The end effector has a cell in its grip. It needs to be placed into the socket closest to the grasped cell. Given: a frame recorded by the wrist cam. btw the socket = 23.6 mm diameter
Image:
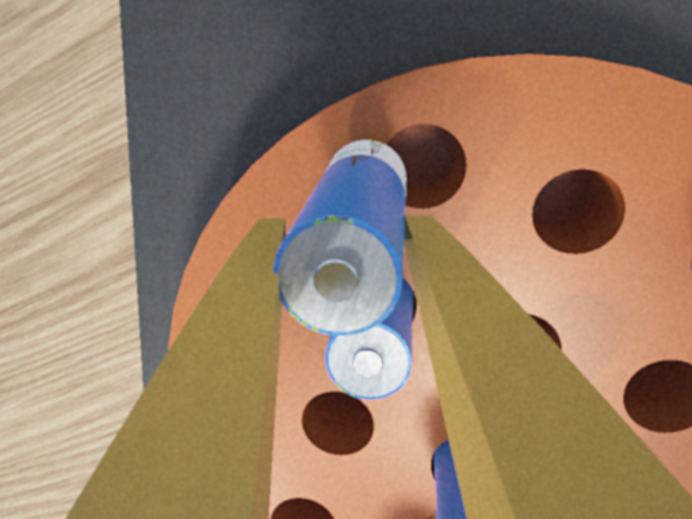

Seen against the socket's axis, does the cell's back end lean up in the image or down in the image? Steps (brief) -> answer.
Tip at (366, 179)
50 mm back along its center line: (348, 238)
If it were straight, that would be at (346, 226)
The difference has a component of 12.7 px down in the image
At about 5.07 px/mm, that's 12.7 / 5.07 = 2.5 mm
Its back end leans asin(2.5 / 50) = 3° that way, so its tip points up in the image
Answer: Down
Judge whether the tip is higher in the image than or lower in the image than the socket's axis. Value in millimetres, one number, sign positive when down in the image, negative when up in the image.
2.3
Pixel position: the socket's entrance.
(422, 167)
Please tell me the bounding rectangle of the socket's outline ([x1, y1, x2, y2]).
[379, 123, 466, 208]
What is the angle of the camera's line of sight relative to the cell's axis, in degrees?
14
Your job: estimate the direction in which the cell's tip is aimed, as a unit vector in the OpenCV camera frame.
[0.17, -0.33, 0.93]
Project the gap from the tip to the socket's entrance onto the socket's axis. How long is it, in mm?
Can't tell exactly from nearly end-on: about 4 to 22 mm. A side view would help.
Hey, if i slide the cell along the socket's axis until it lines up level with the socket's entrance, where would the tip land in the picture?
(368, 173)
